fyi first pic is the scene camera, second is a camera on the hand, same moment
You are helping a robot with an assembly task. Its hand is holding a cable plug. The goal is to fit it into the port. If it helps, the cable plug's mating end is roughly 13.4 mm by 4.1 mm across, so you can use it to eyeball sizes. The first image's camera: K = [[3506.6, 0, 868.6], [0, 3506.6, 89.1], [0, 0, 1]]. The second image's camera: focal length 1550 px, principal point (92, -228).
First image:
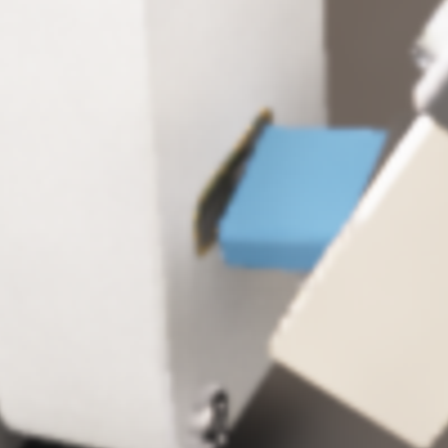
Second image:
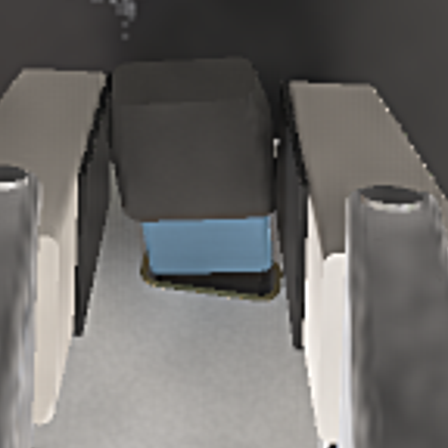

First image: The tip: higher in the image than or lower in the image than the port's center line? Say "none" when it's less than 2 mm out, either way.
none
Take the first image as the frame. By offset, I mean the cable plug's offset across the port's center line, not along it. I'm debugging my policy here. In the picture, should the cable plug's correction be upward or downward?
Upward
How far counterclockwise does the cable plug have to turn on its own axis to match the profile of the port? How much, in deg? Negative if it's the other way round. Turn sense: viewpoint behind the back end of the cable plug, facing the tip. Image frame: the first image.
-7.7
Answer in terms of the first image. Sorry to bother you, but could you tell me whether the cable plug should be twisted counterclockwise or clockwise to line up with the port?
Clockwise
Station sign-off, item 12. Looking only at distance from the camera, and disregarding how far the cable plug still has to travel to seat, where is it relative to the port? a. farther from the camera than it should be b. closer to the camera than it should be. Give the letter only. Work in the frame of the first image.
a
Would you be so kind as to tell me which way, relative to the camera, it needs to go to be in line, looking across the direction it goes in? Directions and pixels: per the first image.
Toward the camera
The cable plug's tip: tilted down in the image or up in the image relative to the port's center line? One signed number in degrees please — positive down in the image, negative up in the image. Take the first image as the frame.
7.8
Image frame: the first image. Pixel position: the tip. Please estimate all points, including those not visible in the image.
(246, 195)
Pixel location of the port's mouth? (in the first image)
(234, 181)
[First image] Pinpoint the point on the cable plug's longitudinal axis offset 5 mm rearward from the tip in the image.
(308, 198)
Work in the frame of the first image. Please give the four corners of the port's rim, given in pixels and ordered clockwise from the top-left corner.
(268, 109), (270, 158), (199, 255), (195, 205)
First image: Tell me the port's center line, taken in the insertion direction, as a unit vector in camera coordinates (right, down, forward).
[-0.97, -0.18, 0.18]
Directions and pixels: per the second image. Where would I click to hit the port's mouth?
(211, 272)
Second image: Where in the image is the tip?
(211, 258)
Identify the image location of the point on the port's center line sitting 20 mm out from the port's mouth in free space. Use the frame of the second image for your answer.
(210, 138)
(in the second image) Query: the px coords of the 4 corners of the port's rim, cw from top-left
(152, 247), (277, 264), (272, 298), (144, 280)
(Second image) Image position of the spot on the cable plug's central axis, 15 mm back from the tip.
(196, 169)
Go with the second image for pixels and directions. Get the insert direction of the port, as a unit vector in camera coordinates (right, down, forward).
[0.04, 0.86, 0.51]
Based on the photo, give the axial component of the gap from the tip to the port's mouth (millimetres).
0.9 mm
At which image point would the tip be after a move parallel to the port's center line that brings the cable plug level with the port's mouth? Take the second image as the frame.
(211, 263)
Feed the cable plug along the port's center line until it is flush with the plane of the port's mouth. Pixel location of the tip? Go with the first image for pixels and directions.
(235, 193)
